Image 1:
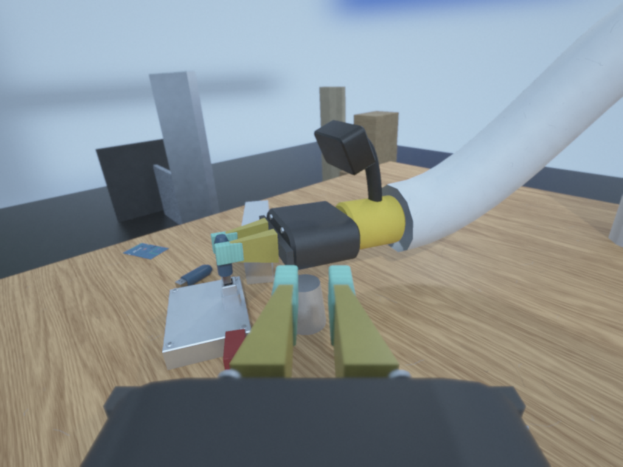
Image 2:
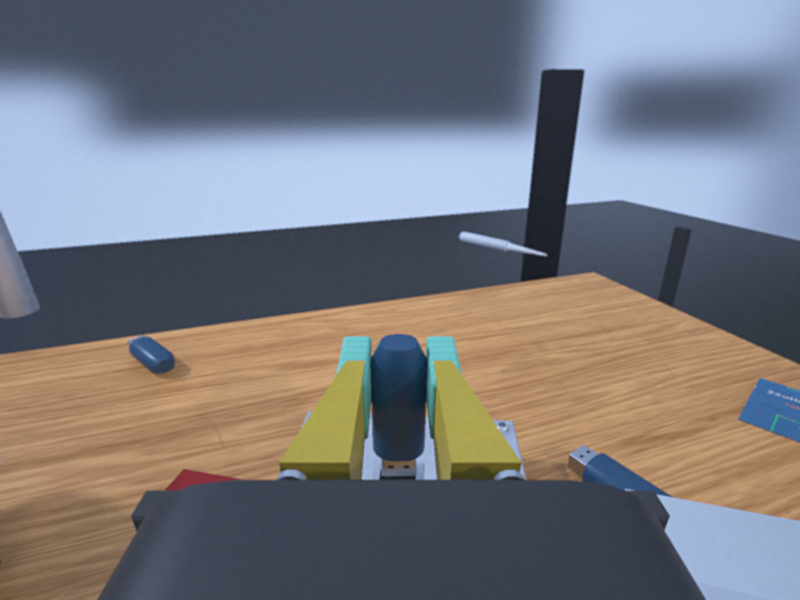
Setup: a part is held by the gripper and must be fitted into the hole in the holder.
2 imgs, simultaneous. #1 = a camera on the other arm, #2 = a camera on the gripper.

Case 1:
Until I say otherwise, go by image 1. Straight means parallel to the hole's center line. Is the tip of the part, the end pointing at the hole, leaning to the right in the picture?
No
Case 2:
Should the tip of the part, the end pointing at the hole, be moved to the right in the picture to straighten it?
Yes
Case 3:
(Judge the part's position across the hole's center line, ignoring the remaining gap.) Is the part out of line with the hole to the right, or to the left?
left
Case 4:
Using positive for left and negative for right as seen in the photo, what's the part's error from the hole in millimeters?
+1.4 mm
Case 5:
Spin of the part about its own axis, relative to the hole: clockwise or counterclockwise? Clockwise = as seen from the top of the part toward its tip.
counterclockwise
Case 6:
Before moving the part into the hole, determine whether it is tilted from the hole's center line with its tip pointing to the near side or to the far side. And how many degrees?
1° to the near side
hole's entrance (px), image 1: [228, 281]
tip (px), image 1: [226, 280]
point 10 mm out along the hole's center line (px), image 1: [226, 272]
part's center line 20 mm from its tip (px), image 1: [224, 261]
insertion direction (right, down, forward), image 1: [0.05, 0.90, 0.43]
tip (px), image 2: [398, 467]
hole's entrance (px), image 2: [398, 474]
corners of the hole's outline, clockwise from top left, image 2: [381, 463], [416, 465], [415, 485], [378, 483]
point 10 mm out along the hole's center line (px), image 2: [397, 447]
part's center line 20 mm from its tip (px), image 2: [398, 414]
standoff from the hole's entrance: 1.4 mm
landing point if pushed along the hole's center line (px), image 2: [398, 470]
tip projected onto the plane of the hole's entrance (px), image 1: [226, 282]
